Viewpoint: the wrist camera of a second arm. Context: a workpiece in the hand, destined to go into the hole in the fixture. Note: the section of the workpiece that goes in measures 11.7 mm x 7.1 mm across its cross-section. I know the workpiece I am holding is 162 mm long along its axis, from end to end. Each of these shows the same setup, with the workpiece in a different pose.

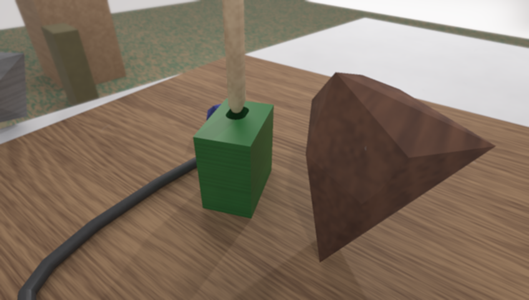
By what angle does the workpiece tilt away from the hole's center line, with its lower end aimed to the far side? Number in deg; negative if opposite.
0
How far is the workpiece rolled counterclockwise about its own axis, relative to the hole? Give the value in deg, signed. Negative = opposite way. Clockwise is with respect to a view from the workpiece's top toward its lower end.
0
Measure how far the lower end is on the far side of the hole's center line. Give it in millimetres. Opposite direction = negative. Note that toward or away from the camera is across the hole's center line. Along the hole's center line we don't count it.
0.0
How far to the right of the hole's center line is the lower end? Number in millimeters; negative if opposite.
0.0
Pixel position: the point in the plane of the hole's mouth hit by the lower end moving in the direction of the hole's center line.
(237, 112)
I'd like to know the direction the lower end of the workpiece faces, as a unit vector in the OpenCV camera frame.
[-0.01, 0.82, 0.57]

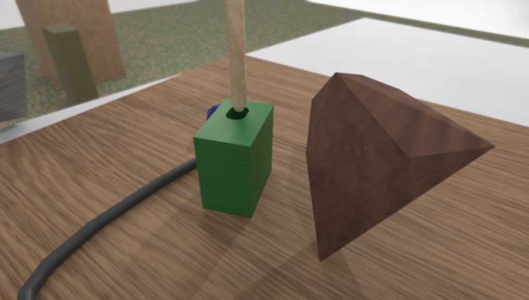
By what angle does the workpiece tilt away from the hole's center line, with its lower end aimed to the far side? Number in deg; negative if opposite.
1
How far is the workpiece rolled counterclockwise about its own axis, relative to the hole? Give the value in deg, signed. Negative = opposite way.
15
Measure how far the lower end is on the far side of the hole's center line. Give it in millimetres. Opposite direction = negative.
-0.1
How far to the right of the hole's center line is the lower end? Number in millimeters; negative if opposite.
1.1
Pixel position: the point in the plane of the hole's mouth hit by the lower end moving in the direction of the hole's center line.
(239, 112)
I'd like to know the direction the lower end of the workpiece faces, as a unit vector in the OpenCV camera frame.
[-0.01, 0.81, 0.59]

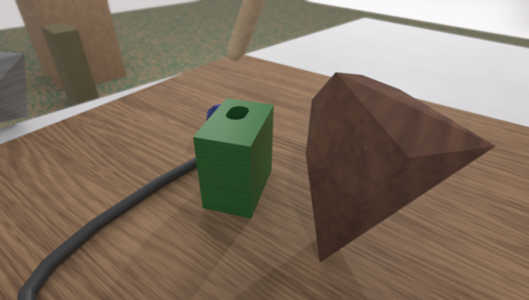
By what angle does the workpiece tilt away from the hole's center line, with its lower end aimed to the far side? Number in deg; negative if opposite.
8
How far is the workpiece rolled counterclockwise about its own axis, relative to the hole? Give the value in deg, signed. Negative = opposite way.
-2
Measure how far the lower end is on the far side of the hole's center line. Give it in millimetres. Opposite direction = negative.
0.2
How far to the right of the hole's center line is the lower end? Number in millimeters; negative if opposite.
-0.6
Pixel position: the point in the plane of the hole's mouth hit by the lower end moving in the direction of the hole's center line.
(236, 112)
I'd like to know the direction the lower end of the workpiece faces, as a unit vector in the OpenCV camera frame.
[-0.37, 0.70, 0.61]

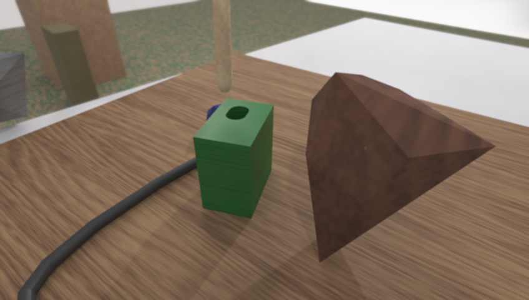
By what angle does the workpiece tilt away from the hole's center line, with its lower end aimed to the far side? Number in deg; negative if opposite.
-2
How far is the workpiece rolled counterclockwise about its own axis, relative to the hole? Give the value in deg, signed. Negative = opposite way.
19
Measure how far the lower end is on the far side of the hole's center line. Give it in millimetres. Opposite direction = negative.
1.8
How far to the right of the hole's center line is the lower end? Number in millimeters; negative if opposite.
-5.5
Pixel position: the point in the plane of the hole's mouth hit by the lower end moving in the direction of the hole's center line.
(226, 111)
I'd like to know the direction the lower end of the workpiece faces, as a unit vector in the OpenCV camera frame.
[-0.02, 0.84, 0.54]

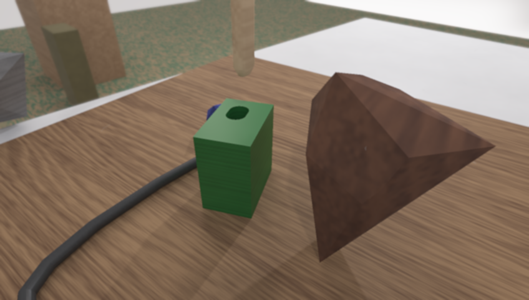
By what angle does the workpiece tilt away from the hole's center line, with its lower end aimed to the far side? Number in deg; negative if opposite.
0
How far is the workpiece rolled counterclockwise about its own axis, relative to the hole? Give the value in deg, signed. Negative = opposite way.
-15
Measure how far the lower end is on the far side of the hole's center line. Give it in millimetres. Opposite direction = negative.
-1.2
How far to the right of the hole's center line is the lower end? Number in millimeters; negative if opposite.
3.9
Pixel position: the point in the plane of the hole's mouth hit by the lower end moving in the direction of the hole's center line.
(245, 113)
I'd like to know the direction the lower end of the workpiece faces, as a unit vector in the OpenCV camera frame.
[-0.01, 0.82, 0.57]

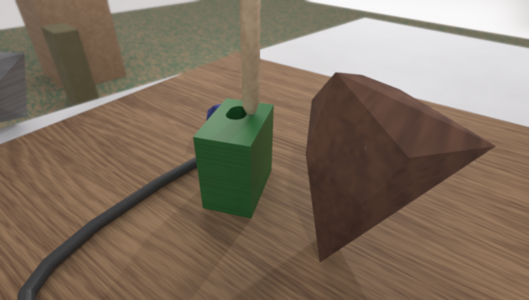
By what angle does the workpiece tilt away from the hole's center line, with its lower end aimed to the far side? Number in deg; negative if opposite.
0
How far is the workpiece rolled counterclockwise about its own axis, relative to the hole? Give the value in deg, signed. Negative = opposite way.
2
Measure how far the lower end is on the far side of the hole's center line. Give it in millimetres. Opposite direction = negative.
-1.9
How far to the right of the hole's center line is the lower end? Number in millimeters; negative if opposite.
6.9
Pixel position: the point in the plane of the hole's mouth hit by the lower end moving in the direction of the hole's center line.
(251, 114)
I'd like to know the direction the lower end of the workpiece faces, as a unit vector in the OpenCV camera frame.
[-0.01, 0.82, 0.57]

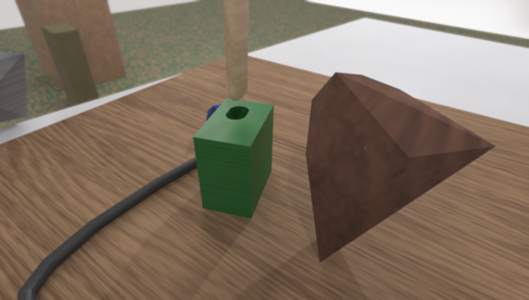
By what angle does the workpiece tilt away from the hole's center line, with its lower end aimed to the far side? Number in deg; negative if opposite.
5
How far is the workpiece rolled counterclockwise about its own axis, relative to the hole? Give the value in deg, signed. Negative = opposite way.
-18
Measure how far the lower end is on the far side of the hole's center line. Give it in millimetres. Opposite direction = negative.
0.0
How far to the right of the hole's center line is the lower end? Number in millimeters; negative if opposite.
0.2
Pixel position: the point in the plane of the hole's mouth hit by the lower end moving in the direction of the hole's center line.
(237, 112)
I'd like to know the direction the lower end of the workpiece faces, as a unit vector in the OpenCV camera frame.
[-0.04, 0.77, 0.63]

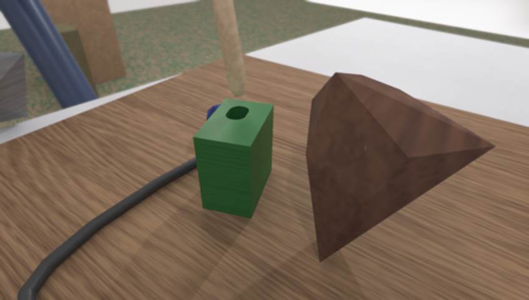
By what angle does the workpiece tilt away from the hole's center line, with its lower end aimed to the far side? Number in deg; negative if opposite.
-4
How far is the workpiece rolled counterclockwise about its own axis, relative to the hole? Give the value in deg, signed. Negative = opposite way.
-1
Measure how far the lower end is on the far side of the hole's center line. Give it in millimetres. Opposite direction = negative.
4.3
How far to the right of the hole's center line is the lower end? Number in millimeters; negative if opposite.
1.5
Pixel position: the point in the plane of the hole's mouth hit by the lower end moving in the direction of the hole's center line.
(240, 108)
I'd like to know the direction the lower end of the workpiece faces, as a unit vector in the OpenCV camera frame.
[0.14, 0.84, 0.52]
